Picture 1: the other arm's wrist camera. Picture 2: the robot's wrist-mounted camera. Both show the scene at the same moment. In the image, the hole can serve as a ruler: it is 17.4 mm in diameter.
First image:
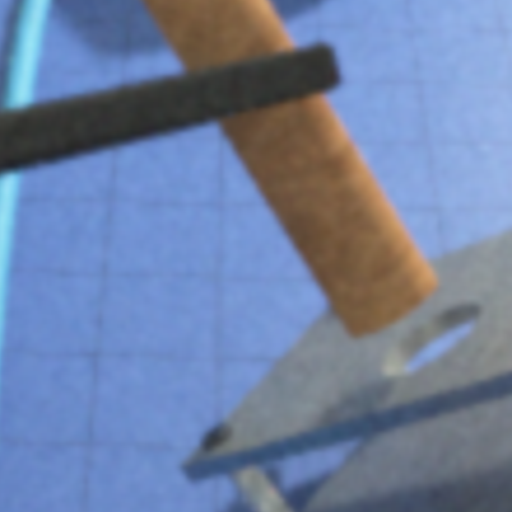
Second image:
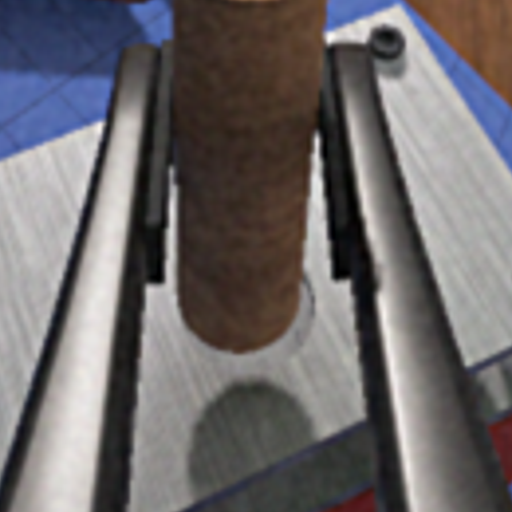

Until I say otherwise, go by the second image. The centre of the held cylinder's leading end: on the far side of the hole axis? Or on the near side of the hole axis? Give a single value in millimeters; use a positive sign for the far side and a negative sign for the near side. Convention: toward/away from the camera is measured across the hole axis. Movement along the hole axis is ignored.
-1.8
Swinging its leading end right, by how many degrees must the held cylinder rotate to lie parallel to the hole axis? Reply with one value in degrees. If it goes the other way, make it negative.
1.0
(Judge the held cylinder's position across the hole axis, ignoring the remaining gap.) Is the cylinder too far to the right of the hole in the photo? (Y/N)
N
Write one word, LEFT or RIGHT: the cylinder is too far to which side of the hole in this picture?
LEFT
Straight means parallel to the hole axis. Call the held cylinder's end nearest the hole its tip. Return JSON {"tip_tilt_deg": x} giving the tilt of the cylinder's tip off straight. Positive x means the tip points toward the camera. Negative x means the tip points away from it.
{"tip_tilt_deg": 2.4}
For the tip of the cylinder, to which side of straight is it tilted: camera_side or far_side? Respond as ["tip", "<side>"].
["tip", "camera_side"]
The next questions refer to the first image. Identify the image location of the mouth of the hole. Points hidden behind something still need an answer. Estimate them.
(431, 338)
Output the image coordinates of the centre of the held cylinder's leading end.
(392, 307)
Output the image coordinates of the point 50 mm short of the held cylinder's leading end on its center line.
(212, 14)
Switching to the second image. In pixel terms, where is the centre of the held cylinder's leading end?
(238, 291)
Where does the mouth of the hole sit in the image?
(246, 304)
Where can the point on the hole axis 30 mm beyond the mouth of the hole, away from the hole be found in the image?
(248, 178)
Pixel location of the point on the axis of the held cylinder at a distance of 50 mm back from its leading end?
(248, 32)
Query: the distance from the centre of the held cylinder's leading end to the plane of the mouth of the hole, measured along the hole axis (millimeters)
7.2 mm
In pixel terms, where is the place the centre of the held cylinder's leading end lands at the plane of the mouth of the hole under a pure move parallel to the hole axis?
(238, 318)
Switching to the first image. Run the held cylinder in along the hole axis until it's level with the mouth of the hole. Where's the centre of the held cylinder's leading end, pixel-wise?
(419, 346)
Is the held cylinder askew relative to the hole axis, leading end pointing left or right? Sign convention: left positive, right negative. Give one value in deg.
2.6
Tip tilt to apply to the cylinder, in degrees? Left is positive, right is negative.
-2.6°
